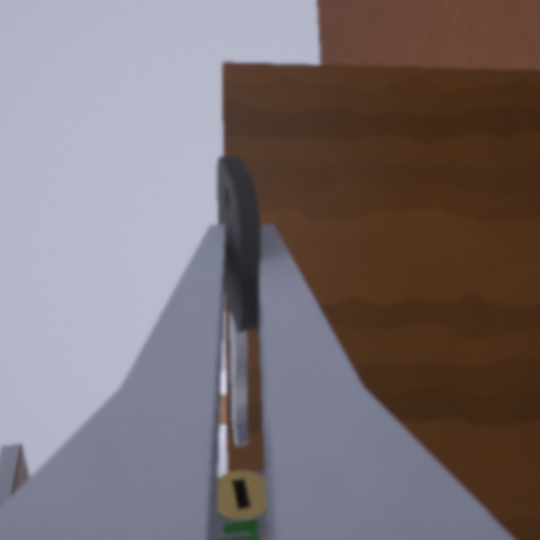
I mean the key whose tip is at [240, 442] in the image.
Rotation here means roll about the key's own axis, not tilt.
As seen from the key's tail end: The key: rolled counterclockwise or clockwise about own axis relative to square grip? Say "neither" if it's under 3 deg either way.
counterclockwise
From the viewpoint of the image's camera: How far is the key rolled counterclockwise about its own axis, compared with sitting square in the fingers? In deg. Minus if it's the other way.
10
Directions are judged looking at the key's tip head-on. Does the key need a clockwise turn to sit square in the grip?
no
